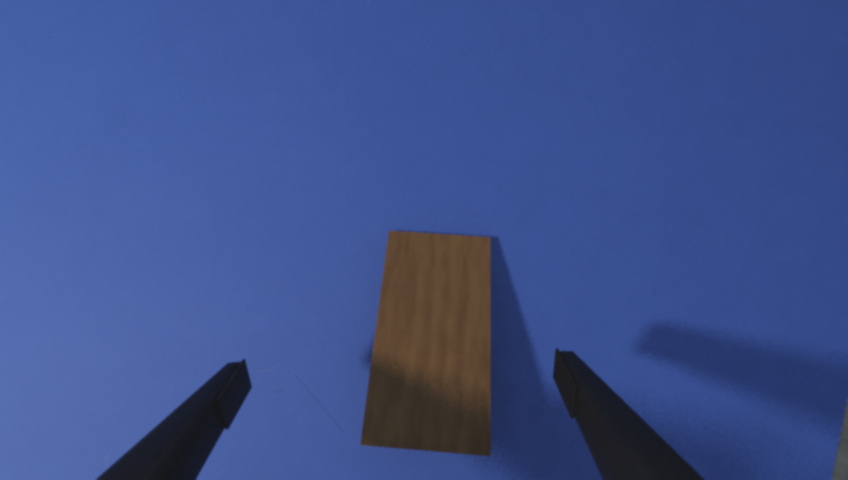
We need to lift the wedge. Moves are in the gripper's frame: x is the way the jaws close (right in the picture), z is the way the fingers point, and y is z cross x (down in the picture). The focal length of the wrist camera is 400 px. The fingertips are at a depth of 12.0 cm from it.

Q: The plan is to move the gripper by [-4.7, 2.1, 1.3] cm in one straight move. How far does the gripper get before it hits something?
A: About 2.9 cm

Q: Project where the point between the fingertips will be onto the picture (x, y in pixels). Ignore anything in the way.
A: [273, 395]

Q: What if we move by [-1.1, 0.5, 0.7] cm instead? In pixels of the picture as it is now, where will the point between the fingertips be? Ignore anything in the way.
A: [367, 368]

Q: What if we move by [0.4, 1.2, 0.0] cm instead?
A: [415, 398]
